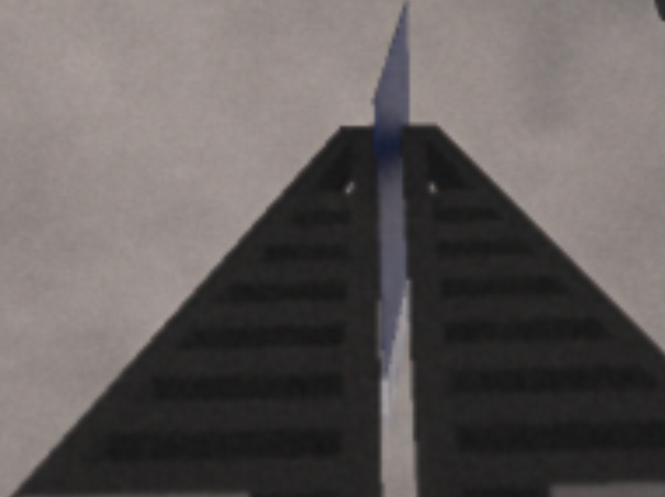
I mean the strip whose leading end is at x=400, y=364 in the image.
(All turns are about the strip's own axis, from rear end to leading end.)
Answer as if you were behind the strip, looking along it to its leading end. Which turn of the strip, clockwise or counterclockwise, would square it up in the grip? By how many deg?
counterclockwise, 11°
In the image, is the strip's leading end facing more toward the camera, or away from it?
away
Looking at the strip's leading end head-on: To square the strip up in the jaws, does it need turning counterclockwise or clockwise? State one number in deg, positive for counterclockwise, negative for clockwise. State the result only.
-11
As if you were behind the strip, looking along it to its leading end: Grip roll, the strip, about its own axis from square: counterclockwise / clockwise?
clockwise
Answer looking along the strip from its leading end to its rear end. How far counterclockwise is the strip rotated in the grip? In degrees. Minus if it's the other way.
11
